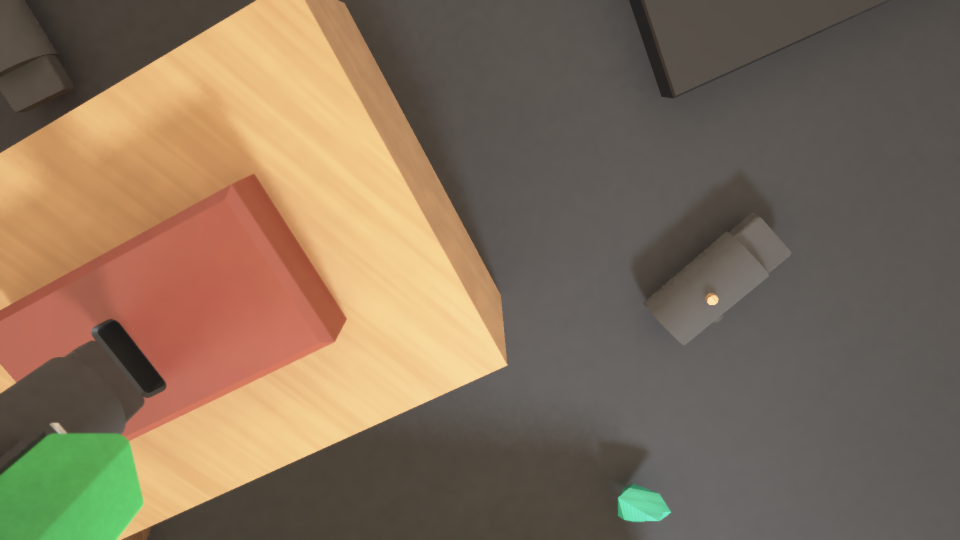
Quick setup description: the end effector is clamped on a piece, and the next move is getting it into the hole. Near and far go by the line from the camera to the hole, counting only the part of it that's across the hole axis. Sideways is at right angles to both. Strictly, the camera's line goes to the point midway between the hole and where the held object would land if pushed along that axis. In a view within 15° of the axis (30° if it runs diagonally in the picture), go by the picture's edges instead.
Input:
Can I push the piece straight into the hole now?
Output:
Yes. It's lined up and straight, so guide it straight in.
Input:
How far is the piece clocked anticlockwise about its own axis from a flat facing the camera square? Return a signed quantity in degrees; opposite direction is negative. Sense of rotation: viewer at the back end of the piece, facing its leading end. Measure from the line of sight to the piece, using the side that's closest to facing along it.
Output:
-12
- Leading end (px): (112, 375)
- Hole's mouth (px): (129, 359)
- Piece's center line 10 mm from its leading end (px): (82, 401)
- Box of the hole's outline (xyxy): [95, 323, 162, 393]
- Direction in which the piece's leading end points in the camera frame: [0.00, -0.33, 0.94]
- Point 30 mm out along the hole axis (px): (29, 443)
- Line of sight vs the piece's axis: 42°
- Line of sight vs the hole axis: 41°
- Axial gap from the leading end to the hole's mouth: 0.65 cm
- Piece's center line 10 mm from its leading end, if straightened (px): (81, 401)
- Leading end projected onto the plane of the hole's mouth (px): (130, 360)
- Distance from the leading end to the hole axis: 0.03 cm
